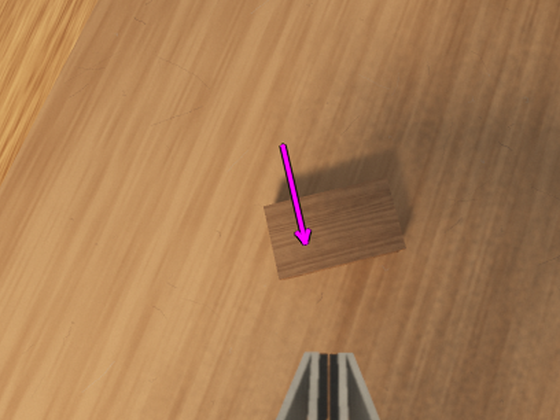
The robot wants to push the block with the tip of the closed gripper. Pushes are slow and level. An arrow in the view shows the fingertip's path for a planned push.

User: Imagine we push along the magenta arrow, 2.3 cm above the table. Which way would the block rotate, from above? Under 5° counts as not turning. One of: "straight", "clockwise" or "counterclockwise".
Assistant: counterclockwise

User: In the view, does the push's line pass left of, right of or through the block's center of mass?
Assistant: Left of it

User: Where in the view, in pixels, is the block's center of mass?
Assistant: (333, 230)

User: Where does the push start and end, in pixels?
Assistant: From (282, 146) to (305, 242)
